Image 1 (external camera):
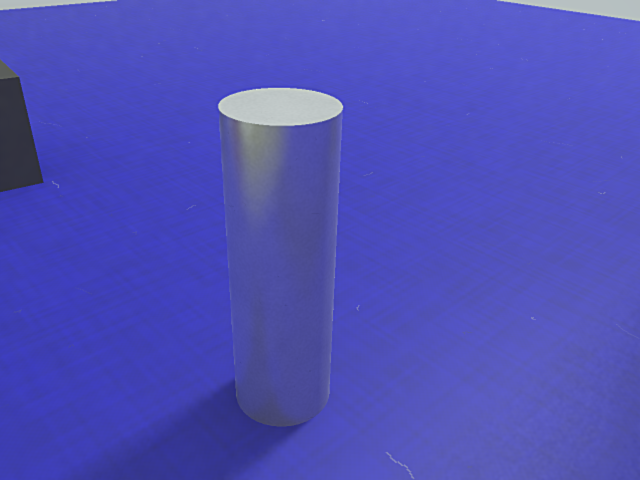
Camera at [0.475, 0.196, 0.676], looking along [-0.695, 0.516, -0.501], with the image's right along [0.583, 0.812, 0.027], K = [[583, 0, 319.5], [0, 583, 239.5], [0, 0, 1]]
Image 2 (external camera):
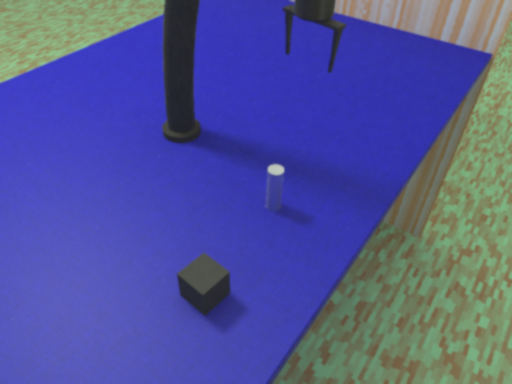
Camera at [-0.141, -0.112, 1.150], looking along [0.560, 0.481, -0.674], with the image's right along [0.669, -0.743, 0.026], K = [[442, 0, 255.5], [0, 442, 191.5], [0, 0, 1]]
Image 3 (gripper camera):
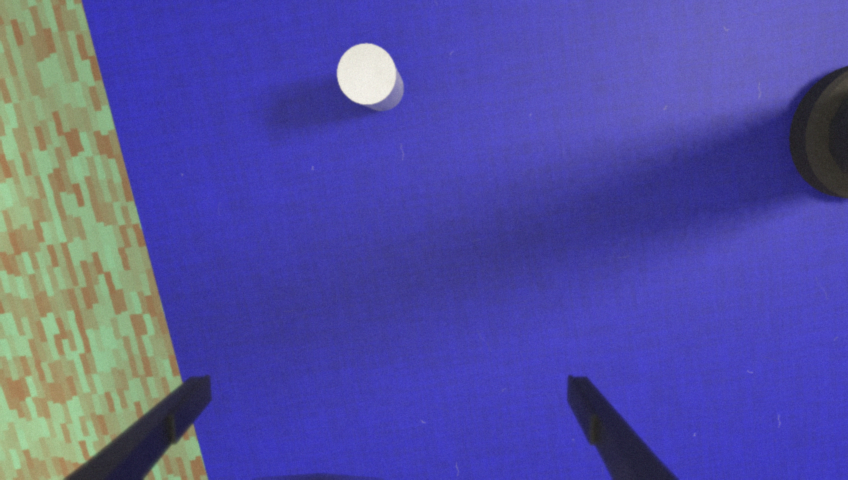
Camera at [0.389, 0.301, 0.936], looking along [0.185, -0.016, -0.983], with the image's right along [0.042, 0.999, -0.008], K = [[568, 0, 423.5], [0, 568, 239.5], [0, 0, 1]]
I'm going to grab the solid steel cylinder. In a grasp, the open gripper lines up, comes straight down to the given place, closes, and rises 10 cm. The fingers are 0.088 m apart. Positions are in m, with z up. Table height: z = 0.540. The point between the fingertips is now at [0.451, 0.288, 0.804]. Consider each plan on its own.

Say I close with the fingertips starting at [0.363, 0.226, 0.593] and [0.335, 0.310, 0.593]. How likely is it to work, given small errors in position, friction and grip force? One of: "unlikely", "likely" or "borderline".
borderline

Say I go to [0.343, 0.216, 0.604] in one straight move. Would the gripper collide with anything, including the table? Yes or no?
Yes

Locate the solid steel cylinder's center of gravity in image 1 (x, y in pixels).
[282, 268]
